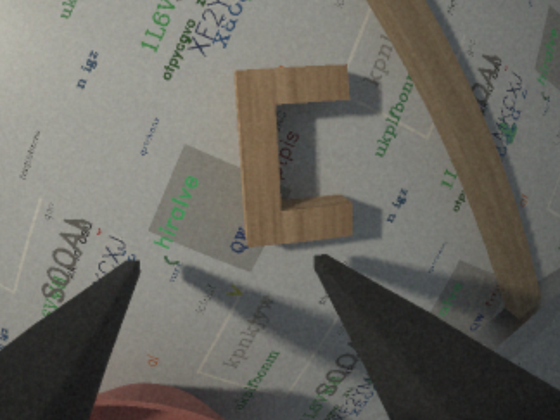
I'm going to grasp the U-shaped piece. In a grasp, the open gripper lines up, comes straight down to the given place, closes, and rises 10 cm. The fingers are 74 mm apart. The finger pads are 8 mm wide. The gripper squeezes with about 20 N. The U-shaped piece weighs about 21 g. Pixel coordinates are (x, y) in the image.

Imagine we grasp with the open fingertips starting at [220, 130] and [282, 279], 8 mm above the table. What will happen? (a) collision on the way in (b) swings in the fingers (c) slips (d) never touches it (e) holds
c
